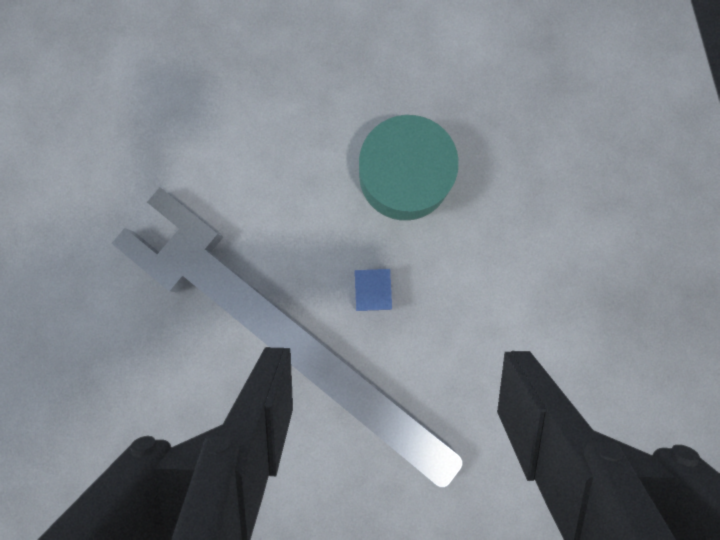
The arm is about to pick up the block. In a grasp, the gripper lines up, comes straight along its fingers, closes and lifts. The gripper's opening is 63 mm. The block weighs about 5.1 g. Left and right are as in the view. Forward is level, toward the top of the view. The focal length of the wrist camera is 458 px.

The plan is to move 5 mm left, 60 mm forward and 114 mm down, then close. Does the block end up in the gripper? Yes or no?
No

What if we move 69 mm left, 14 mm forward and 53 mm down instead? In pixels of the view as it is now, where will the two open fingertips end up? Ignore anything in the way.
(148, 328) and (297, 330)

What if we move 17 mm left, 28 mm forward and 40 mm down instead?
(266, 294) and (424, 296)

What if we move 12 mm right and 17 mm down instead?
(335, 372) and (521, 375)

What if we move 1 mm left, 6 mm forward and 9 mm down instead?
(295, 355) and (489, 357)
